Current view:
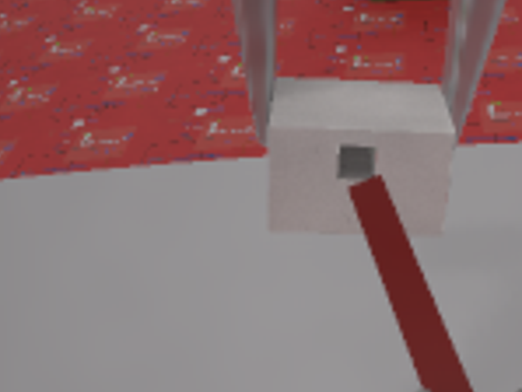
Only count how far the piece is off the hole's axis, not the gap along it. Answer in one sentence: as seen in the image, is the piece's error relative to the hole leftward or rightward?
Its error is rightward.
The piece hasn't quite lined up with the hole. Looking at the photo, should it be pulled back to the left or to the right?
It should be pulled back to the left.
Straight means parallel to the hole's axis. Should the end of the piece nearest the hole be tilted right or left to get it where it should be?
right
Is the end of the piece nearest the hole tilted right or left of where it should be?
left
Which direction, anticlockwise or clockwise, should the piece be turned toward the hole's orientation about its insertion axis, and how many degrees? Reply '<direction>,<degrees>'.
clockwise,21.8
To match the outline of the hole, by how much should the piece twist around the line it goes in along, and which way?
Clockwise, 21.8°.
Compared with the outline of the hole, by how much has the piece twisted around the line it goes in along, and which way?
Anticlockwise, 21.8°.
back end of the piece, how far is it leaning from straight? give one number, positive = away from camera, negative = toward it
+14.2°
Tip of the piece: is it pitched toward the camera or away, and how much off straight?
Toward, 14.2°
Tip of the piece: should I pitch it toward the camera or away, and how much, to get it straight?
Away, 14.2°
